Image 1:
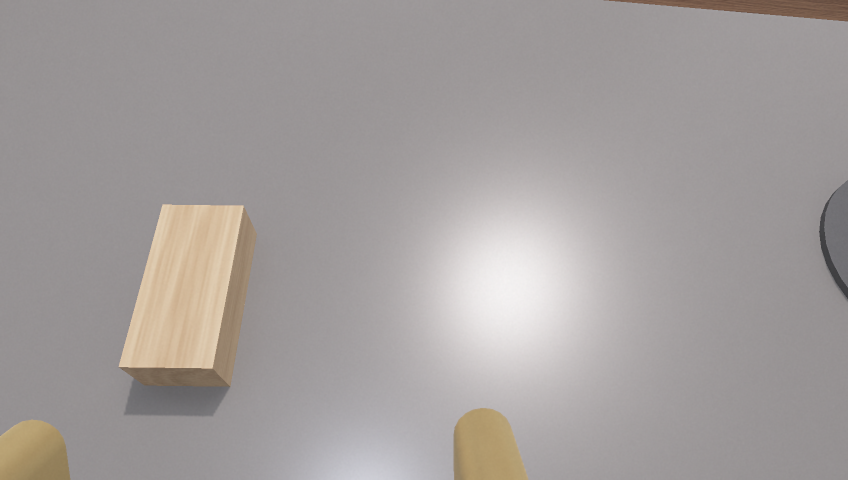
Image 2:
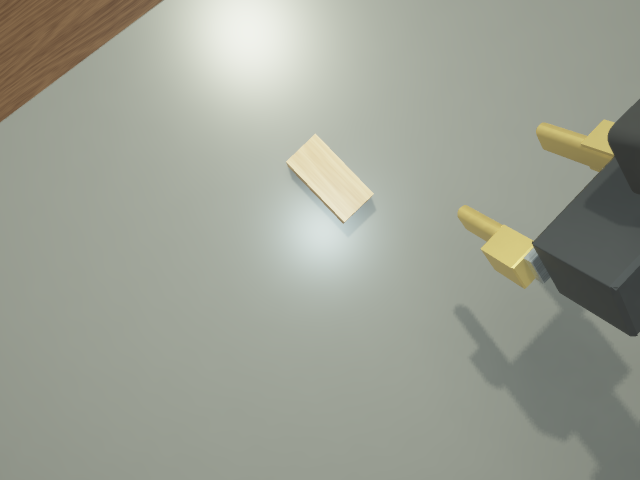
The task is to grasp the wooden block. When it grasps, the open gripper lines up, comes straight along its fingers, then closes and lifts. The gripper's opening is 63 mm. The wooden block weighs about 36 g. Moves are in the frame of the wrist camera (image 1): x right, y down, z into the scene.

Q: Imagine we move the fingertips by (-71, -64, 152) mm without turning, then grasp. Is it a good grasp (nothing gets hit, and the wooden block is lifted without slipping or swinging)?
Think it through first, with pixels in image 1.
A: Open fingertips: (117, 181) and (268, 178)
Their height above the table: 33 mm
Way in: clear.
Between the pads: nothing. They close 3 mm short of it.
Answer: No

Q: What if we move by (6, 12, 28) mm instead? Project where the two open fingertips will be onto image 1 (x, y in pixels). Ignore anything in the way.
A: (179, 478) and (473, 470)

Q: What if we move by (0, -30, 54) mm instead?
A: (197, 276) and (442, 271)

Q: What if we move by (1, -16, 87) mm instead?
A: (241, 313) and (442, 308)
